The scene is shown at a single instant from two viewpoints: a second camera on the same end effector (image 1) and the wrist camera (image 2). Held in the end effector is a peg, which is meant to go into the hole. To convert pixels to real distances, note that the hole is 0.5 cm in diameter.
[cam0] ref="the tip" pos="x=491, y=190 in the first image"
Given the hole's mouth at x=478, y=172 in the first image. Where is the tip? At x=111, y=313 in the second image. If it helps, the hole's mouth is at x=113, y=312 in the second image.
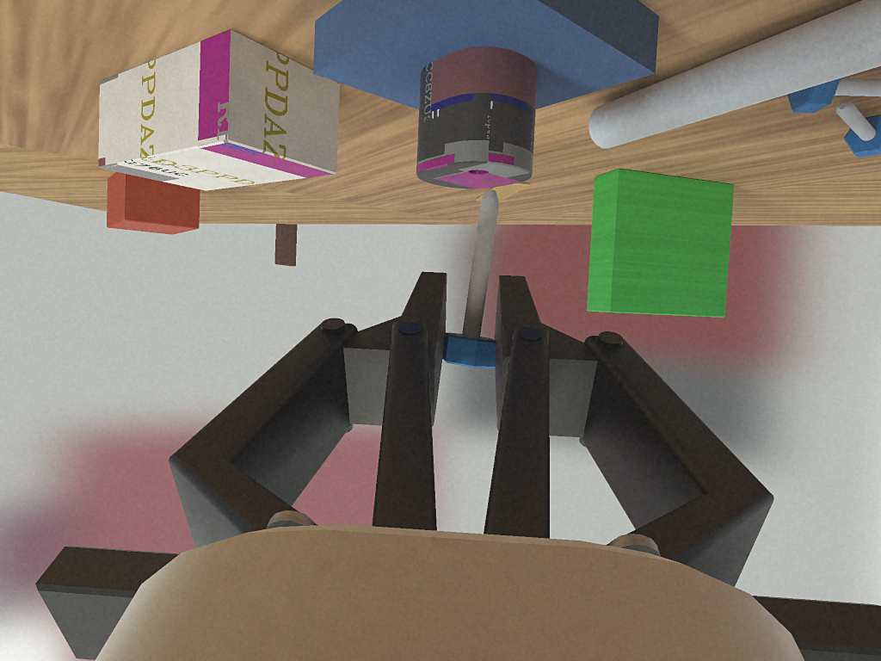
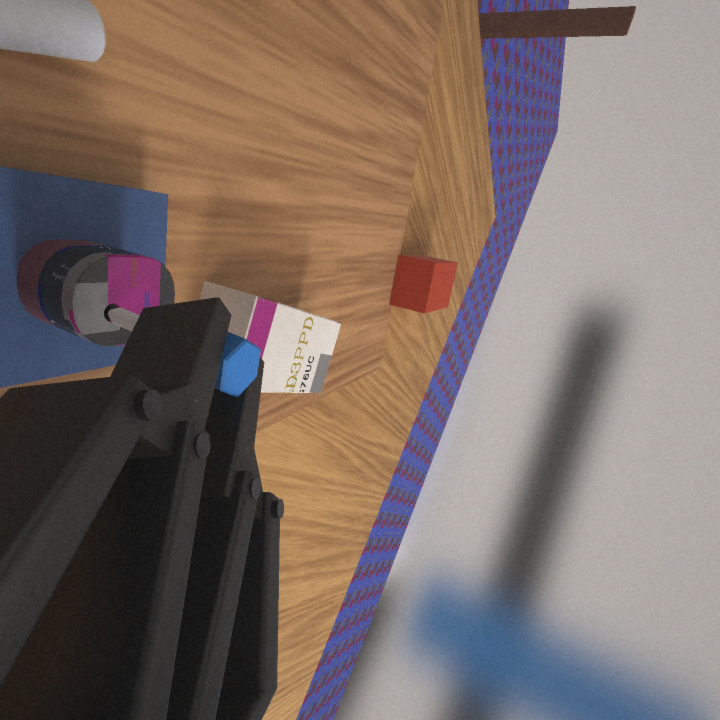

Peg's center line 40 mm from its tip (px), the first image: x=468, y=350
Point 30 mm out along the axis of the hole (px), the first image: x=472, y=293
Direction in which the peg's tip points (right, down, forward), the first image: [0.14, -0.99, -0.05]
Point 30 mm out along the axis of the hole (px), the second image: x=191, y=341
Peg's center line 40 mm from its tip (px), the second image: x=231, y=364
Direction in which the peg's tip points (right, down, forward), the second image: [-0.88, -0.33, 0.34]
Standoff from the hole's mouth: 5 mm
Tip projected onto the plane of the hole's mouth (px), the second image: x=100, y=308
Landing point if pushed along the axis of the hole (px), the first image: x=492, y=171
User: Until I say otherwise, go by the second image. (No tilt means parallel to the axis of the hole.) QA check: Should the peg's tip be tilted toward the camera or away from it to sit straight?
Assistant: The tip should be tilted 5° away from the camera.
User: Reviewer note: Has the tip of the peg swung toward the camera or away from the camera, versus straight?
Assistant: The tip has swung 5° toward the camera.
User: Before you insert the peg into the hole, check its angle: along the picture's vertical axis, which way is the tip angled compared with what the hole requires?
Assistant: Up
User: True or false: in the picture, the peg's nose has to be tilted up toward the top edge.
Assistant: False
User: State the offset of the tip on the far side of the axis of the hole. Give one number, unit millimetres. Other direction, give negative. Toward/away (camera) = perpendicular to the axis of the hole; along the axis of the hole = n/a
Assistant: -4
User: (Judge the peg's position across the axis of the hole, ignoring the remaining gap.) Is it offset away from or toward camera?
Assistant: Toward
